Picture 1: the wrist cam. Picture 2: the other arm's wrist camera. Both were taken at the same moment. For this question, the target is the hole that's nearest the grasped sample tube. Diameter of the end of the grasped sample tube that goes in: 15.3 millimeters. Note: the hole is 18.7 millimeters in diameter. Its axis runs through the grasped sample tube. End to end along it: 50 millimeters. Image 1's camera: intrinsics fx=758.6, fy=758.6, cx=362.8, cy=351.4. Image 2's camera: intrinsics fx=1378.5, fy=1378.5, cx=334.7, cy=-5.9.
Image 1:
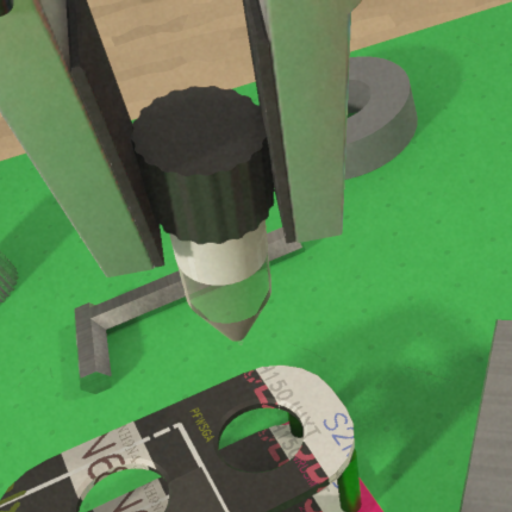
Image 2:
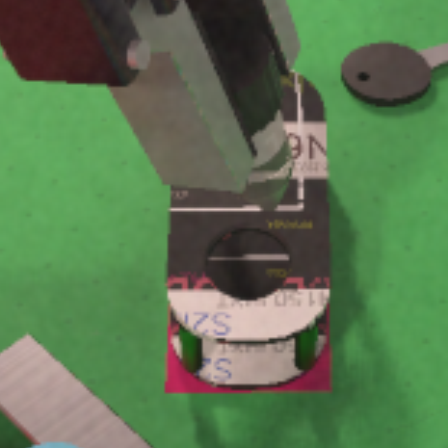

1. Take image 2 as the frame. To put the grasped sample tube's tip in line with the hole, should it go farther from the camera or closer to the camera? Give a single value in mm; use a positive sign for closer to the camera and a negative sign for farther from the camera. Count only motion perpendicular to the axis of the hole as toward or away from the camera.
-1

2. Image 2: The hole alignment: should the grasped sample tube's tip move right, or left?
Left

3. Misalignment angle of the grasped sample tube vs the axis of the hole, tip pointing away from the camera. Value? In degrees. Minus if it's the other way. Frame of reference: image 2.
-1

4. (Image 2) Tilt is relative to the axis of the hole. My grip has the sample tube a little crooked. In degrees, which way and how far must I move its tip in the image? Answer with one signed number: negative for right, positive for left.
11°

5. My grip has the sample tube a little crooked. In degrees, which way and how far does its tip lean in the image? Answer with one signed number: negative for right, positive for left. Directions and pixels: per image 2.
-11°
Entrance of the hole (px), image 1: x=260, y=433
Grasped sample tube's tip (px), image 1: x=236, y=333
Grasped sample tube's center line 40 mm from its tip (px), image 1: x=209, y=179
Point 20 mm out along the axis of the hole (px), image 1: x=245, y=370
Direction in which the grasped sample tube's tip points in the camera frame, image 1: [-0.03, 0.56, 0.83]
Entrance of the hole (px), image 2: x=248, y=261
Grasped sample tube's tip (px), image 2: x=269, y=203
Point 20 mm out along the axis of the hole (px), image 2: x=248, y=213
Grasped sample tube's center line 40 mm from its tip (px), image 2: x=230, y=88
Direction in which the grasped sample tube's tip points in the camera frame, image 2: [0.15, 0.66, 0.74]
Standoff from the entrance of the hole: 26 mm
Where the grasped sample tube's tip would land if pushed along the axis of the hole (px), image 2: x=268, y=266
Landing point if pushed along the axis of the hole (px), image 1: x=257, y=417

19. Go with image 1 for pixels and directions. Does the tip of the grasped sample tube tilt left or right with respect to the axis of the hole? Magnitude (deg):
Left, 2°

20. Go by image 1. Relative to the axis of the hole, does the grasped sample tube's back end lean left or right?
Right
